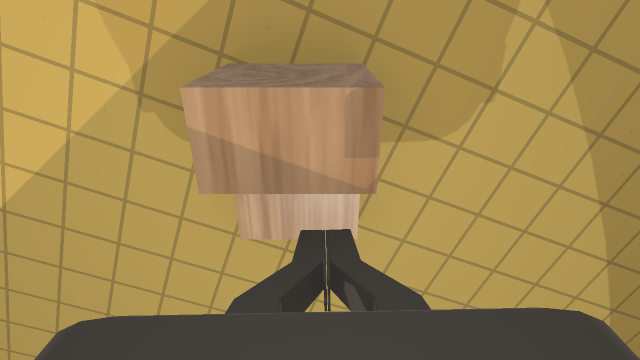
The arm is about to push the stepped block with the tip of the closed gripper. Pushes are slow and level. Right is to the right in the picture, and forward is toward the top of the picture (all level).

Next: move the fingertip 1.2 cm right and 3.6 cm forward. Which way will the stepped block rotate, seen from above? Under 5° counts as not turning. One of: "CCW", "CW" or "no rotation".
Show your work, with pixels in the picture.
The push goes from (325, 243) to (363, 155).
In the picture, it goes mostly up.
The center of mass is at (294, 142). Projected to the push's height, it's at (288, 168).
The push's line passes right of the center of mass.
Pushing up, right of the center of mass, turns it counterclockwise.
Answer: CCW

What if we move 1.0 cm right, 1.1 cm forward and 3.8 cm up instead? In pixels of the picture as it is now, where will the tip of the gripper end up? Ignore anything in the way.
(366, 296)
